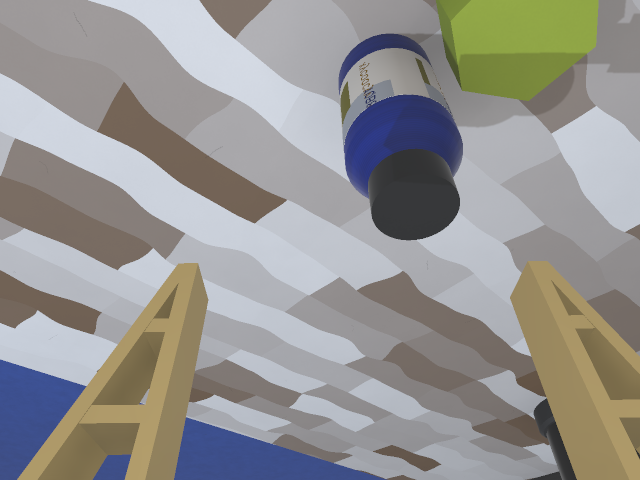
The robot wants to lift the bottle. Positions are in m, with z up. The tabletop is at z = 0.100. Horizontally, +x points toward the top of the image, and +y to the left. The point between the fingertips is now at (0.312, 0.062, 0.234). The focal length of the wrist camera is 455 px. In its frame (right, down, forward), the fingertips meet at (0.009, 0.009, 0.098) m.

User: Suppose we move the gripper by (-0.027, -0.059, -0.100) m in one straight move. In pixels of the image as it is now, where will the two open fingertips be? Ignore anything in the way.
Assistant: (399, 133) and (562, 133)

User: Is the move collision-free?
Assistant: No
